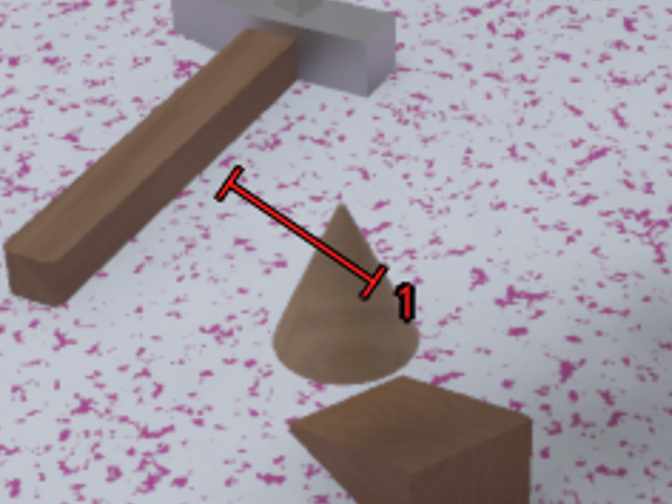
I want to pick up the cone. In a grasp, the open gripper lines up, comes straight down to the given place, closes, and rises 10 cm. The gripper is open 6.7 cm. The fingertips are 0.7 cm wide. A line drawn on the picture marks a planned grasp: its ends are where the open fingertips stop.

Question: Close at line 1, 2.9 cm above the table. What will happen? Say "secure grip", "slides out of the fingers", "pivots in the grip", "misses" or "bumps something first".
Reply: secure grip
